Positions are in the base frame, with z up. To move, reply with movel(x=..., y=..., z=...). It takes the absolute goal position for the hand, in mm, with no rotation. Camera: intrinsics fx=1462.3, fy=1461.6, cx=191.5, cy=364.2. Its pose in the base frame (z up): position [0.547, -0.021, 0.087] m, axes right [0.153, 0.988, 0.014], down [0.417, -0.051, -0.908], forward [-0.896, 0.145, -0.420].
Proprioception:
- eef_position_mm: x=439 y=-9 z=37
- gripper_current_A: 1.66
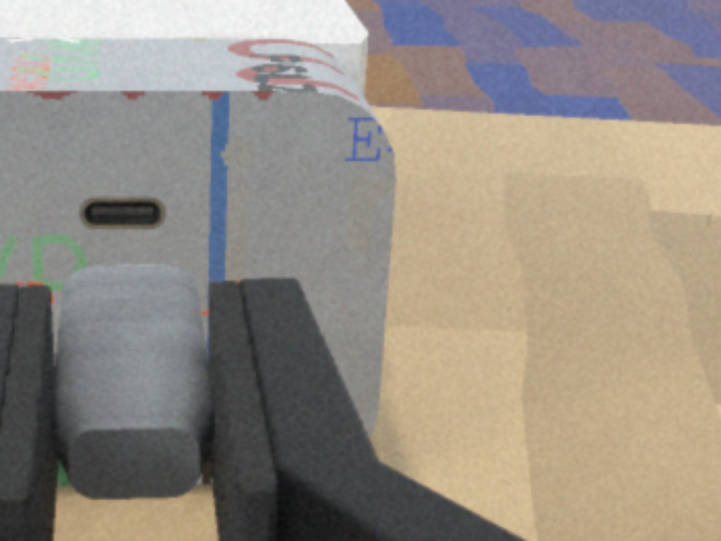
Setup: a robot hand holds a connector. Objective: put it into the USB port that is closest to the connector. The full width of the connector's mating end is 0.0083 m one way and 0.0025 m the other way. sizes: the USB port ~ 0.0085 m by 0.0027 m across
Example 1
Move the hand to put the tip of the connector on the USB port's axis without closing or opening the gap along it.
movel(x=439, y=-10, z=36)

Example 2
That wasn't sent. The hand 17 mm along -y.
movel(x=439, y=-26, z=37)
